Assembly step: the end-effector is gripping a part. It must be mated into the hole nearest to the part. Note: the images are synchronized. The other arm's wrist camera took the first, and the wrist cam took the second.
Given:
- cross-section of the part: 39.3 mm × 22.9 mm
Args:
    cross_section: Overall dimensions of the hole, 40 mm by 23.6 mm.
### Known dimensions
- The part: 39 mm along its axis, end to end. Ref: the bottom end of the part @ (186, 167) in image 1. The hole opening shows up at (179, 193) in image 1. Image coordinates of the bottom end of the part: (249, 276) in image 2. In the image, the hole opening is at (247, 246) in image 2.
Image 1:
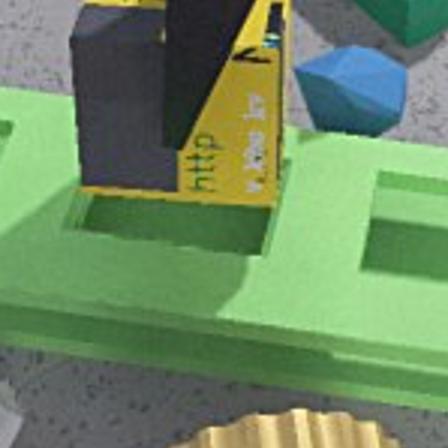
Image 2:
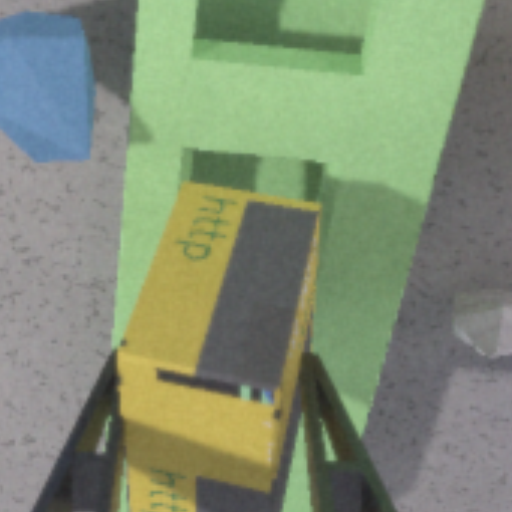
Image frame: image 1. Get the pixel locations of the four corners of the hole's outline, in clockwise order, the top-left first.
(104, 139), (282, 164), (259, 250), (72, 223)

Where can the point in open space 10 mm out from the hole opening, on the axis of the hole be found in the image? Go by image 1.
(176, 163)

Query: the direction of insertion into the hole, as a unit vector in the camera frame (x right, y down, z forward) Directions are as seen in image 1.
[-0.03, 0.68, 0.73]

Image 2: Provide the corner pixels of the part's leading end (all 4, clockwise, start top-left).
(188, 182), (317, 203), (307, 363), (190, 339)

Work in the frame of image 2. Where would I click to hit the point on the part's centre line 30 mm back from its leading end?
(210, 415)

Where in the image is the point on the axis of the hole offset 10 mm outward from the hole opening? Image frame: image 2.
(247, 288)

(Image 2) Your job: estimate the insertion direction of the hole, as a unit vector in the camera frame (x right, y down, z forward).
[0.09, -0.54, 0.84]

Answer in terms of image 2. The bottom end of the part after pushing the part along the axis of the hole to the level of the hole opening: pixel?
(249, 238)

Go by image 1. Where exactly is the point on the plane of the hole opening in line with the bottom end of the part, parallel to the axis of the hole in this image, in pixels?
(189, 195)

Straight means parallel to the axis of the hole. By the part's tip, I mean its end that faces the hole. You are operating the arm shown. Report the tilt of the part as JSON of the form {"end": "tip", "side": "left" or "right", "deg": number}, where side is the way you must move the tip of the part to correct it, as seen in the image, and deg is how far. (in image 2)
{"end": "tip", "side": "left", "deg": 12}

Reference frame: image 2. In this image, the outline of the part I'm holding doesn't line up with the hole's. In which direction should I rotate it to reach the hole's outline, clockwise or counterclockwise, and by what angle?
Clockwise, 6°.

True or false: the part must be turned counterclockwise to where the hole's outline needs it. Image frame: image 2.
False

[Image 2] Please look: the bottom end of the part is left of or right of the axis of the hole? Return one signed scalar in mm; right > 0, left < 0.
0

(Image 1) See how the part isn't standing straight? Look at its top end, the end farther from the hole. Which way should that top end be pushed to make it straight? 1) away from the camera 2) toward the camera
2

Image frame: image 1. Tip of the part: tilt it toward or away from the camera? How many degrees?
Away, 11°
